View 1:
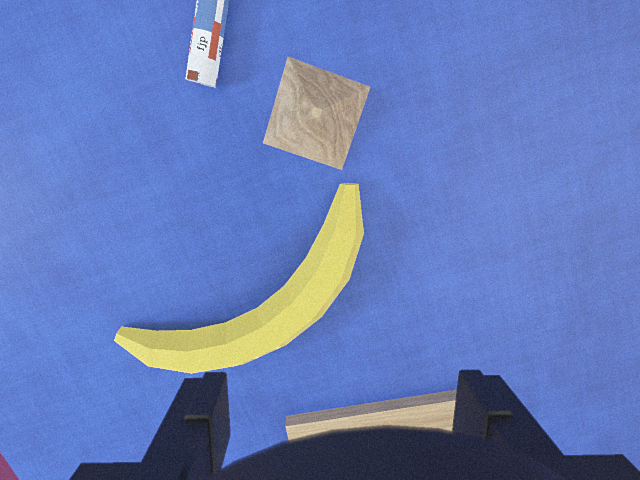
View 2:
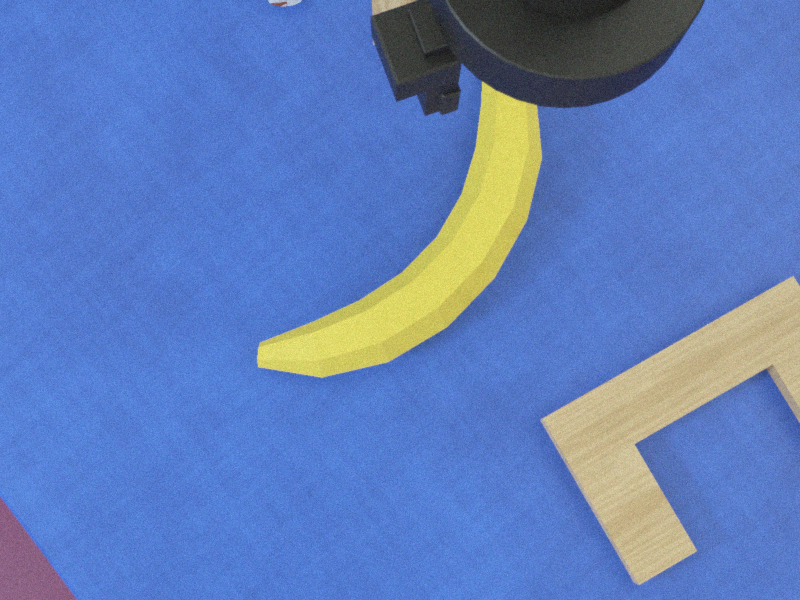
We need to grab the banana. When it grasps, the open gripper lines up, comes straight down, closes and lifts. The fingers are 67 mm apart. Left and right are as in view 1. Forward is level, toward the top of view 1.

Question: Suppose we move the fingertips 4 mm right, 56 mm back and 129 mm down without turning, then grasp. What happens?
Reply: A finger hits the banana on the way in.

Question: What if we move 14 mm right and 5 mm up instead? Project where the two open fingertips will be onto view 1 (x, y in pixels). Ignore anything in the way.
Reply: (276, 416) and (510, 413)

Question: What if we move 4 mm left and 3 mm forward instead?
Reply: (215, 395) and (442, 393)
